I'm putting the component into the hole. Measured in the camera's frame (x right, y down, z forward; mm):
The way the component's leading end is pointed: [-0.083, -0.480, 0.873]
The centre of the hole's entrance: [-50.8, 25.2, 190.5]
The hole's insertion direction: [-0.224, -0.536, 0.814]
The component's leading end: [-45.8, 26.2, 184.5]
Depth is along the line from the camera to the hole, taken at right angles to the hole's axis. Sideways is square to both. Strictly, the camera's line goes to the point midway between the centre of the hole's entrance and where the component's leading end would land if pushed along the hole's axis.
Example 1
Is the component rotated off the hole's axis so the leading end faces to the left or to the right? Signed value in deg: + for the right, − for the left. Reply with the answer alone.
+9
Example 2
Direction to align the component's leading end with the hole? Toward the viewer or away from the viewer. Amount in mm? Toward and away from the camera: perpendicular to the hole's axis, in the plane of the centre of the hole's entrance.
3 mm away
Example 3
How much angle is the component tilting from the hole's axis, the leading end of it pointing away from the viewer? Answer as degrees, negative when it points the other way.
+4
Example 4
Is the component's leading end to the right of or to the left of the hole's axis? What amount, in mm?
3 mm right
